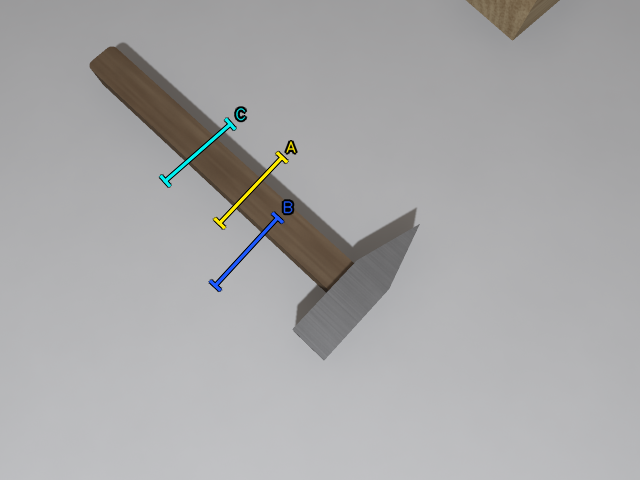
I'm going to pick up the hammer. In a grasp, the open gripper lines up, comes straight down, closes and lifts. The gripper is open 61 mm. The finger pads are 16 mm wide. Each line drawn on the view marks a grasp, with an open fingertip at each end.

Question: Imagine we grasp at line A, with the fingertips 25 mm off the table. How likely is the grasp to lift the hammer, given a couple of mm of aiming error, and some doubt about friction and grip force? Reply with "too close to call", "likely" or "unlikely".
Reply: unlikely
